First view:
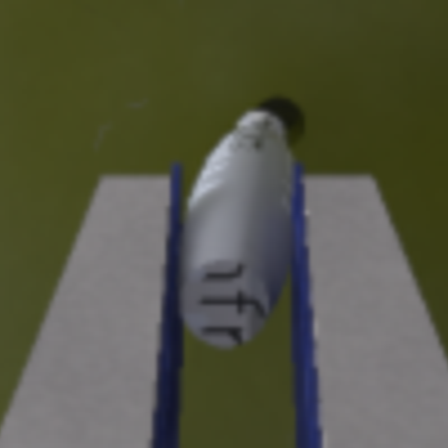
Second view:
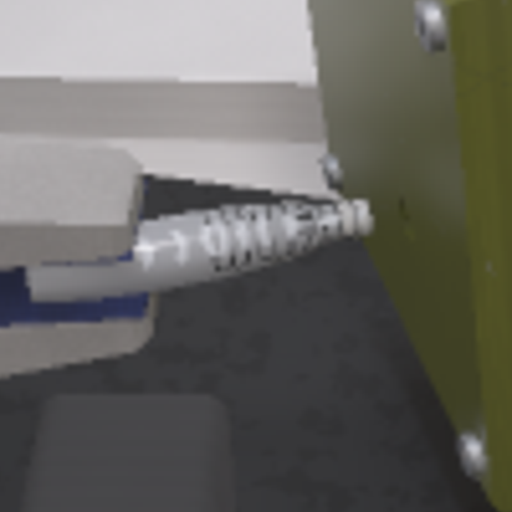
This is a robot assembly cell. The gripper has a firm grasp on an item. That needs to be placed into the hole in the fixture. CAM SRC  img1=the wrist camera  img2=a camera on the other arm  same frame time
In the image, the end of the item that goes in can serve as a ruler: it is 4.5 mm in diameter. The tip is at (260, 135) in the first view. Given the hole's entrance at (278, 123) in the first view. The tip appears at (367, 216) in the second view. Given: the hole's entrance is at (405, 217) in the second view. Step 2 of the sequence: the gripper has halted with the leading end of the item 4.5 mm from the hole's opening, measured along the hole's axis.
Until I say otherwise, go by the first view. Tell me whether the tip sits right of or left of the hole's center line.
left
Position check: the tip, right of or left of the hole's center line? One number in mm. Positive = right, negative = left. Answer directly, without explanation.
-2
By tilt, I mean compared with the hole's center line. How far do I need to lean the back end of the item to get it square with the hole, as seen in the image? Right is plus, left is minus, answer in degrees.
4°
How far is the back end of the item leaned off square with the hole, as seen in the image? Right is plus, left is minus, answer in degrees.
-4°
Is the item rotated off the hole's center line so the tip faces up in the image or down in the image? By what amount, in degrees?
up, 2°
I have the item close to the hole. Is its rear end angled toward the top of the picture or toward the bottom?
Bottom
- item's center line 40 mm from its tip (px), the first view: (225, 300)
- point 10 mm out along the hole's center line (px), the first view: (281, 150)
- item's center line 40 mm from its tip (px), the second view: (31, 277)
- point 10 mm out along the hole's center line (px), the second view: (325, 239)
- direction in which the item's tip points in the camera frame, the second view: [0.96, -0.19, 0.19]
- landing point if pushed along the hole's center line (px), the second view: (403, 206)
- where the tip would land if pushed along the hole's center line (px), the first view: (259, 124)
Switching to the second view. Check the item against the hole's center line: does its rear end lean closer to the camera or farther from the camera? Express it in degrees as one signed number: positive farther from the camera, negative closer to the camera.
-1
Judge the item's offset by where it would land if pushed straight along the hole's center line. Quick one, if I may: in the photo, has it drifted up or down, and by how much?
Up, 1 mm
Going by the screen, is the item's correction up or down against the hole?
The correction is down on the screen.
